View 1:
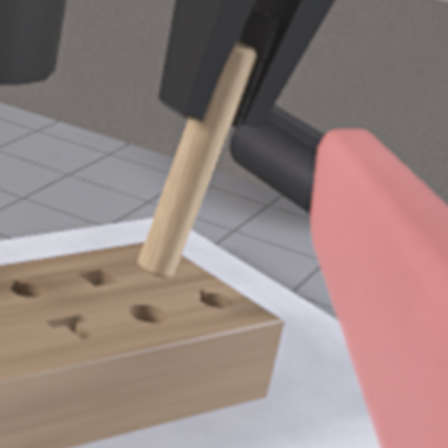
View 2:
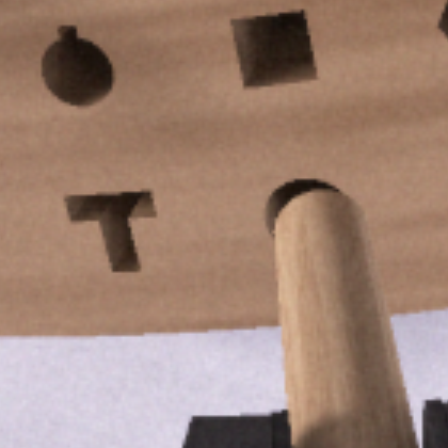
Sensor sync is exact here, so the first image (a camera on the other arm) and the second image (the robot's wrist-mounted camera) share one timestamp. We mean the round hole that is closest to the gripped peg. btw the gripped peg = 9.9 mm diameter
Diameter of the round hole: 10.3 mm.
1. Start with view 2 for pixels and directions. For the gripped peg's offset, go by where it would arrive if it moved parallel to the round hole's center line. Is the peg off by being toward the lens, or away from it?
Toward the lens, 4.8 mm.
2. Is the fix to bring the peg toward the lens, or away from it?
Away from the lens, 4.8 mm.
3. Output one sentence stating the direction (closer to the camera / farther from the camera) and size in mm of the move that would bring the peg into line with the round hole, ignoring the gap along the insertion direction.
Move it 4.8 mm farther from the camera.
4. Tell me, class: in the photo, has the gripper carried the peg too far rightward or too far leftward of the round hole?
It has carried it too far rightward.
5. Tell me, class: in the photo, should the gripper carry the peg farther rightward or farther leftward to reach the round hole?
It should carry it farther leftward.
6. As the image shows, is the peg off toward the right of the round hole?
Yes
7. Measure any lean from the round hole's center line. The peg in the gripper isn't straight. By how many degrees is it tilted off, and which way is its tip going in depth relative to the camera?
2°, tip away from the camera
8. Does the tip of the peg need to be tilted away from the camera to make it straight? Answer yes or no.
no
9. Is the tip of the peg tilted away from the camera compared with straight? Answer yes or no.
yes
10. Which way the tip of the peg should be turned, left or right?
It should be turned to the right.
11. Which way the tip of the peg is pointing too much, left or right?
It points too much to the left.
